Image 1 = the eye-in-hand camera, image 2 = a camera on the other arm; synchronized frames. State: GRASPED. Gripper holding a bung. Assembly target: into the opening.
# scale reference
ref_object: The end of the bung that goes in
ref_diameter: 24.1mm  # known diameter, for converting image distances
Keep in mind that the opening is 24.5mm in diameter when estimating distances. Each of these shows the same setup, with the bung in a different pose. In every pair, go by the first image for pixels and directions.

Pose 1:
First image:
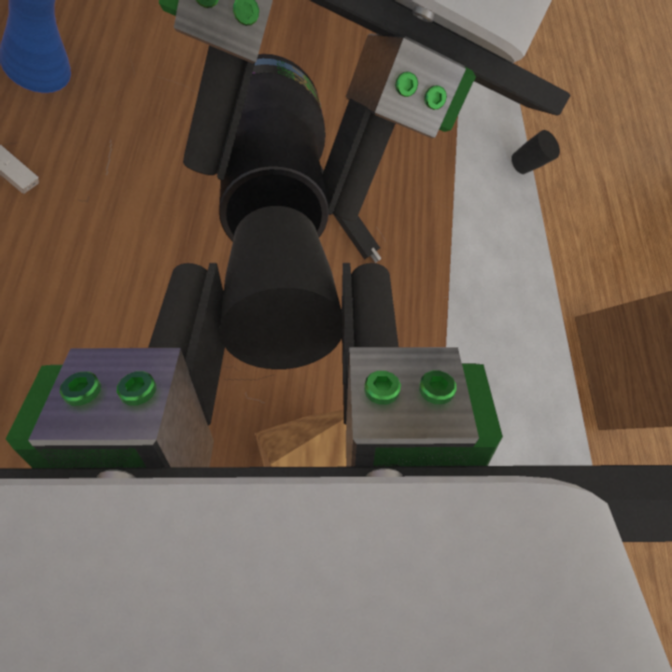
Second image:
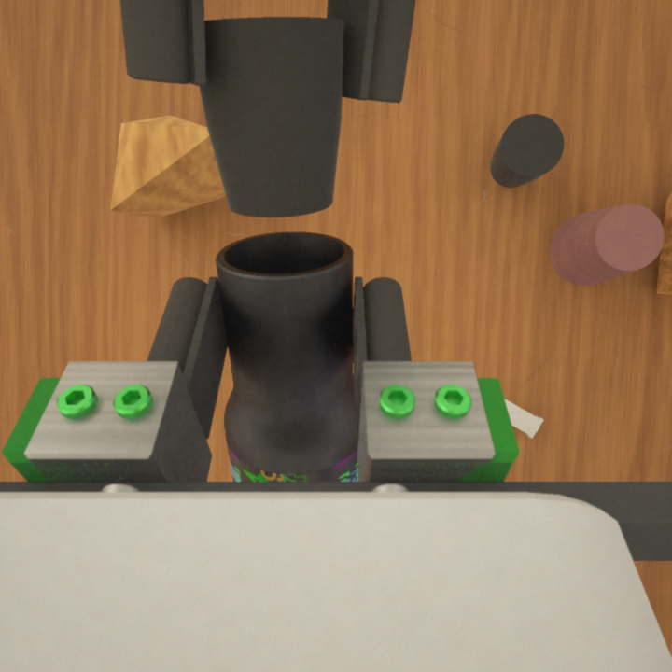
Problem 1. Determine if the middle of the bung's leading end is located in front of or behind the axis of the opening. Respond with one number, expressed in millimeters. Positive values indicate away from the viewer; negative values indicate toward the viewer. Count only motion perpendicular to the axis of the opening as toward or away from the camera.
-0.1

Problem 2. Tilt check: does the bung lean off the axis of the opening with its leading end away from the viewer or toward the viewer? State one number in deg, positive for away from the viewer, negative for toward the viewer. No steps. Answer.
0

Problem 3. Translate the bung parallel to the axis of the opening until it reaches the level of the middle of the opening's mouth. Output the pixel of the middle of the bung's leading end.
(274, 216)

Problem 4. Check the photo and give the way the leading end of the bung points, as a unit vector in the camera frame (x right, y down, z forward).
[-0.13, -0.76, 0.64]

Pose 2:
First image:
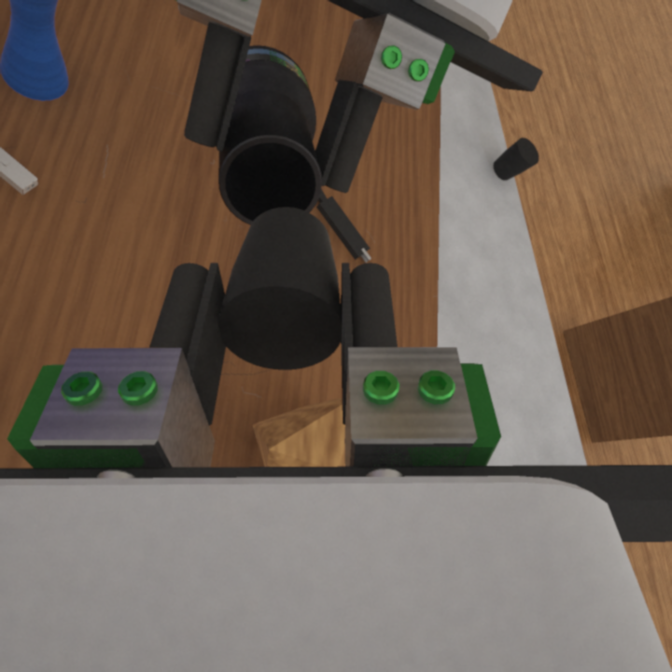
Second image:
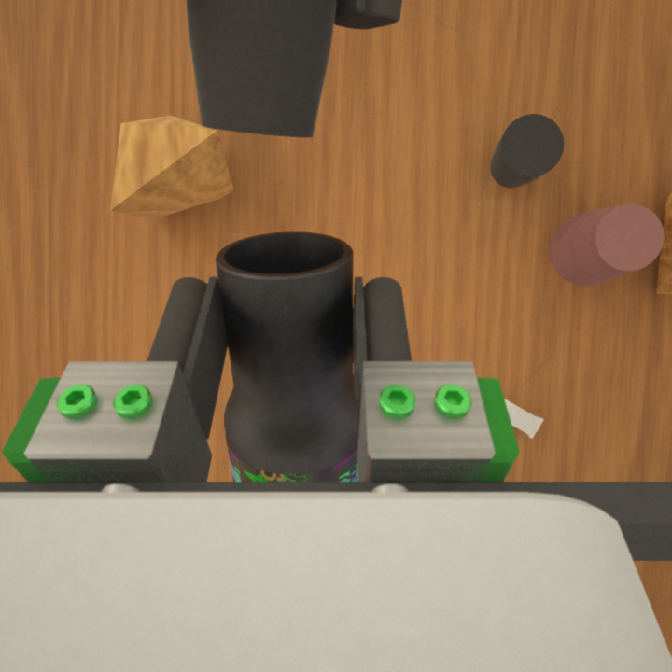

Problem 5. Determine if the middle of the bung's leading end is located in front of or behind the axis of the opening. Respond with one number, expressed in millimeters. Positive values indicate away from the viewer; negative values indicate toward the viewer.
2.5

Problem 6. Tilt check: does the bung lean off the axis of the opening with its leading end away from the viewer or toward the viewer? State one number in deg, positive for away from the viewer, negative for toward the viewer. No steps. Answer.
-1

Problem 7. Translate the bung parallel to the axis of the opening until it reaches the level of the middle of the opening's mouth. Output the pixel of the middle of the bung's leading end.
(281, 193)

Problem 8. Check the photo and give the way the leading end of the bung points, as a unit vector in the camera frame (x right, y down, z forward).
[-0.01, -0.75, 0.66]

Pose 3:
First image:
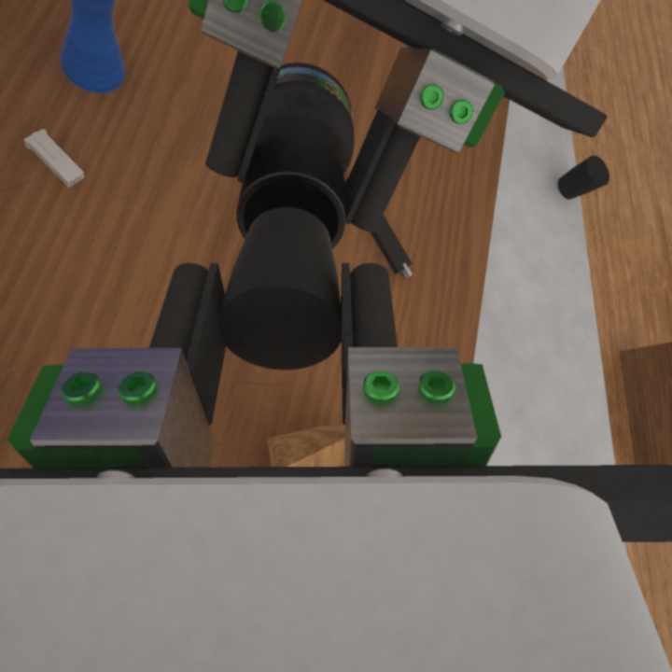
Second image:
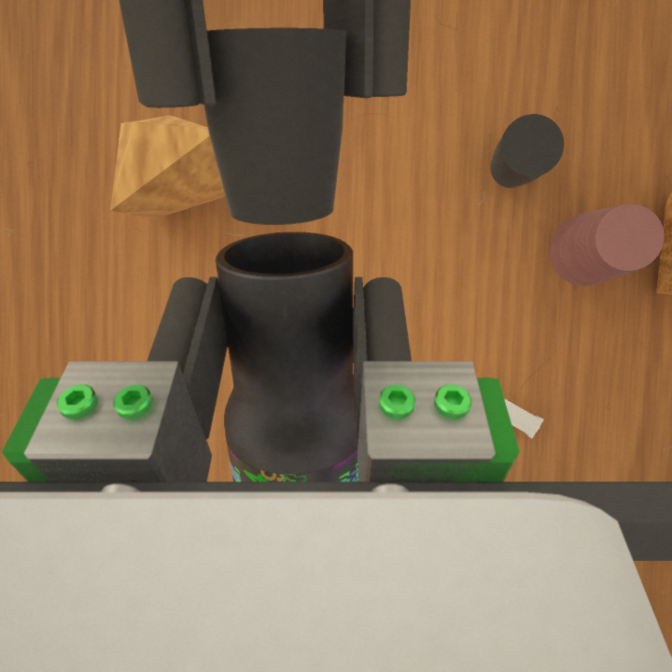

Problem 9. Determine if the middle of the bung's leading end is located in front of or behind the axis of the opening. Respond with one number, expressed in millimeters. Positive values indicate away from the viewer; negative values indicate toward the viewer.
-0.1

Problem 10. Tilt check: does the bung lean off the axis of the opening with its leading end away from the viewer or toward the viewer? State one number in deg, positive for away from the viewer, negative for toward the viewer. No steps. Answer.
0

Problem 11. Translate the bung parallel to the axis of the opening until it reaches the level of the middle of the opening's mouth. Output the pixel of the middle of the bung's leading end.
(291, 221)

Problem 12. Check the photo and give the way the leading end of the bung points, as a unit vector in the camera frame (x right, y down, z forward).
[-0.01, -0.75, 0.66]
